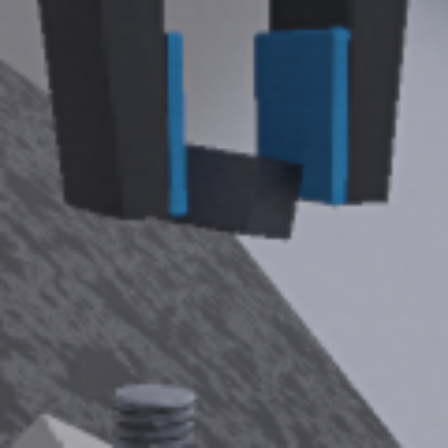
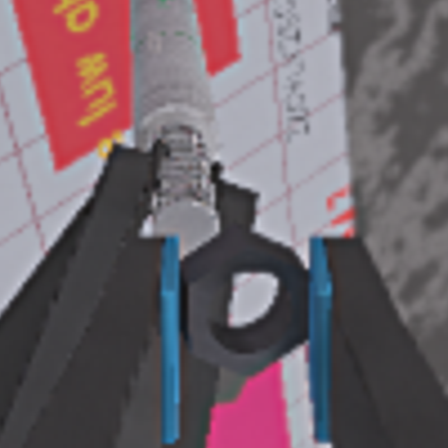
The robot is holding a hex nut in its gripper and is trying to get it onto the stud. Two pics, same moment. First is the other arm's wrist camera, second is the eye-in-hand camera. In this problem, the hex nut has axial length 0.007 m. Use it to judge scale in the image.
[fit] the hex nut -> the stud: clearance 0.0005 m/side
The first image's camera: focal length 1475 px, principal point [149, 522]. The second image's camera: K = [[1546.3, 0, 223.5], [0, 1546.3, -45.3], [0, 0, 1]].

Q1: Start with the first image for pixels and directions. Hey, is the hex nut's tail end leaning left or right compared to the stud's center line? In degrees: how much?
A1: Right, 8 degrees
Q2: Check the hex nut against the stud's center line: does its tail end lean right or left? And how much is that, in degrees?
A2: Right, 8 degrees
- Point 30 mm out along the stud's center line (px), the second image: [197, 348]
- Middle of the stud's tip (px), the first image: [154, 392]
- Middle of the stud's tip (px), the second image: [185, 231]
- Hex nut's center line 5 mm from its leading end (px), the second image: [246, 306]
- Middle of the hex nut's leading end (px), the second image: [236, 286]
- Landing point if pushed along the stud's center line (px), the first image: [202, 391]
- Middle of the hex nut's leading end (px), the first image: [210, 226]
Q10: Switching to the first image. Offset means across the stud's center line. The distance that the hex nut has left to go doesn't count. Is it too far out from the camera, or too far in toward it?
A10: Too far out from the camera, 1.6 mm.
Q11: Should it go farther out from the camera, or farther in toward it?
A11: Farther in toward the camera, 1.6 mm.
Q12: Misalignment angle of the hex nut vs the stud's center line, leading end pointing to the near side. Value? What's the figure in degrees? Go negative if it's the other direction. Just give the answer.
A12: 3
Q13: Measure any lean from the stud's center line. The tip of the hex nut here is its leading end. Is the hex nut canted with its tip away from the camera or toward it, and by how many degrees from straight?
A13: Tip toward the camera, 3°
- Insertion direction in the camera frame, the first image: [-0.03, 0.96, 0.28]
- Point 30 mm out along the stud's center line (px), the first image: [165, 54]
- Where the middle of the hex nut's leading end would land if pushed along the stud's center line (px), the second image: [226, 232]
